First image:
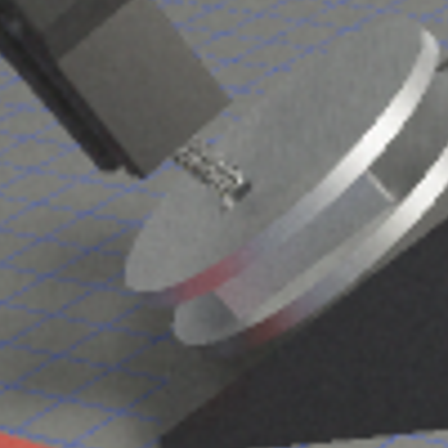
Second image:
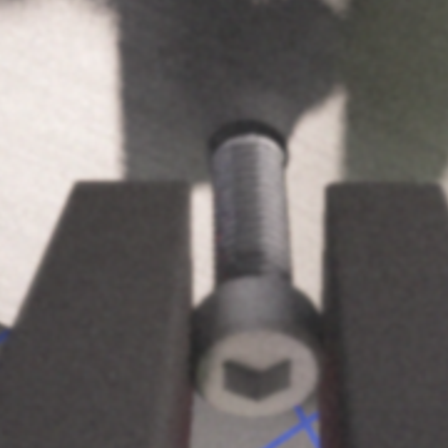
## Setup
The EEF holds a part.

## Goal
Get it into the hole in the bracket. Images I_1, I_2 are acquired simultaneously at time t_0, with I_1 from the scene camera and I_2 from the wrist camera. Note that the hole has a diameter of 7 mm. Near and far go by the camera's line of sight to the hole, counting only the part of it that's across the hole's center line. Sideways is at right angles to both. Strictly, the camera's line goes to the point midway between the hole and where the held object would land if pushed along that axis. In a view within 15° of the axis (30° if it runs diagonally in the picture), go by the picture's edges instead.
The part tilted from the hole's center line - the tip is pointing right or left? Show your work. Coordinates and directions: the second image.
Tip at (248, 163)
20 mm back along its center line: (255, 346)
If it were straight, that would be at (248, 317)
The difference has a component of 7.9 px right
At about 14.62 px/mm, that's 7.9 / 14.62 = 0.5 mm
Its back end leans asin(0.5 / 20) = 1° that way, so its tip points left
Answer: left
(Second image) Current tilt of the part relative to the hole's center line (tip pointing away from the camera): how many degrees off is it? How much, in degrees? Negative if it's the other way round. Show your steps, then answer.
If it were straight, the part would be seen about 31° from end-on
It's seen about 39° from end-on
Its back end leans 39 - 31 = 8° away from the camera, so its tip points toward the camera
Answer: -8
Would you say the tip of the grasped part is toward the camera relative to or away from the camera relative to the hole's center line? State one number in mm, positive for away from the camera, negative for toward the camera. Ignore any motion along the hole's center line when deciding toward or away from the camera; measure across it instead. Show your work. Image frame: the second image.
The second image: tip at (248, 163), hole at (247, 156)
The first image: tip at (231, 185), hole at (235, 196)
Let g be the gap along the axis, d the offset away from the second image's camera, and s the offset to the right in the second image
s ≈ 0.1 mm
In the second image it looks 0.5 mm out along the axis: 0.52 g + 0.86 d = 0.5
In the first image it looks 2.0 mm out along the axis: 0.96 g - 0.05 d - 0.27 s = 2.0
Solving: g = 2.1 mm, d = -0.7 mm
Answer: -0.7
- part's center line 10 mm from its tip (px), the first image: (187, 149)
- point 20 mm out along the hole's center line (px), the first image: (158, 112)
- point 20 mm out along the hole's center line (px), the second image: (246, 306)
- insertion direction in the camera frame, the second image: [-0.05, -0.41, 0.91]
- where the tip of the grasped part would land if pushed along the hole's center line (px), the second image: (248, 150)
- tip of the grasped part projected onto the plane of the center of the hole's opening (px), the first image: (238, 194)
